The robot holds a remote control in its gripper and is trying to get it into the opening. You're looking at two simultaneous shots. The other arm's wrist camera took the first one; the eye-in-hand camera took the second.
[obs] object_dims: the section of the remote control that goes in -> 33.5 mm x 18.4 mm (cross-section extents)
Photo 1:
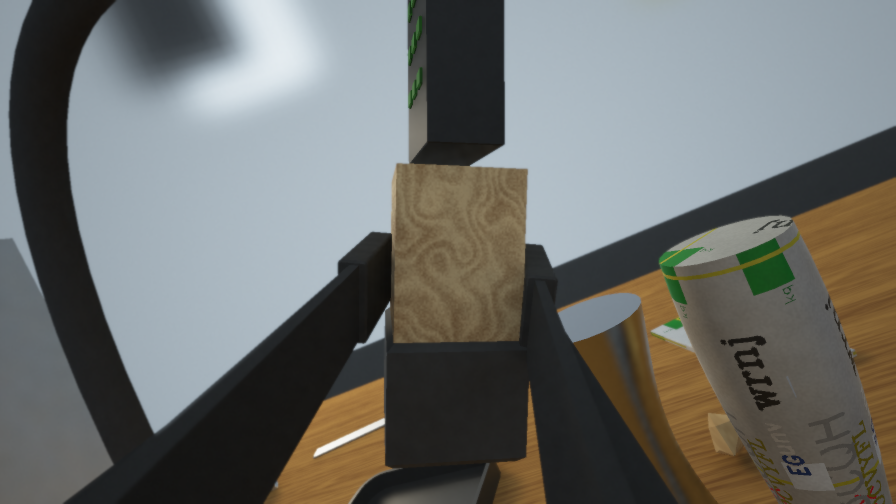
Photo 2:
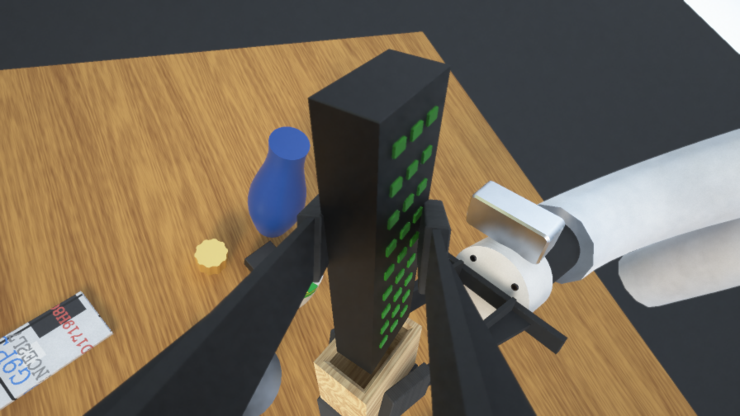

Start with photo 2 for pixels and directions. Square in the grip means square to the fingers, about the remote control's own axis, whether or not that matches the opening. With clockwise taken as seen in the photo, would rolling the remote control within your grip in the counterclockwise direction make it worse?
No

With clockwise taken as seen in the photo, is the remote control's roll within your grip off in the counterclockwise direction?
No

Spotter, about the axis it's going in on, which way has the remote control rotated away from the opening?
Counterclockwise

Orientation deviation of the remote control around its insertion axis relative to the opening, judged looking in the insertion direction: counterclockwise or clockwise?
counterclockwise

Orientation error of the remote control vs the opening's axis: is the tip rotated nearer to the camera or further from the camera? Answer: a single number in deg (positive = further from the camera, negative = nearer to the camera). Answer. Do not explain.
2

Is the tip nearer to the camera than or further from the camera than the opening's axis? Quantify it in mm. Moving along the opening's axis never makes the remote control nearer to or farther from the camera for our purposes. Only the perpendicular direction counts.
2.7 mm further

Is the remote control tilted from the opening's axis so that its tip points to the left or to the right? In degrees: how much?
0°
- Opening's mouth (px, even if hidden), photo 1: (448, 176)
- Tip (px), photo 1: (450, 156)
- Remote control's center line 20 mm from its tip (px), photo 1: (450, 80)
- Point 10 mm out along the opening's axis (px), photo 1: (449, 139)
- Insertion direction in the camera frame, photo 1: [-0.02, 1.00, 0.06]
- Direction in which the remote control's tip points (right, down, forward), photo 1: [0.01, 1.00, 0.03]
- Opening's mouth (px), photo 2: (370, 343)
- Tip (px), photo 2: (374, 333)
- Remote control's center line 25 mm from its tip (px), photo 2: (375, 304)
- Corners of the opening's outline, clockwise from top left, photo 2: (375, 306), (408, 328), (364, 387), (329, 360)
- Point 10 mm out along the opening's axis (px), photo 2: (370, 332)
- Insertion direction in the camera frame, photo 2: [-0.01, 0.75, 0.67]
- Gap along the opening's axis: 4.8 mm
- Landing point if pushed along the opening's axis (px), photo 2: (374, 338)
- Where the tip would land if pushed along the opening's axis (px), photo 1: (450, 174)

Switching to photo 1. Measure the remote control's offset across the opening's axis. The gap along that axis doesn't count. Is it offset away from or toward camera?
Toward

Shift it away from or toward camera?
Away
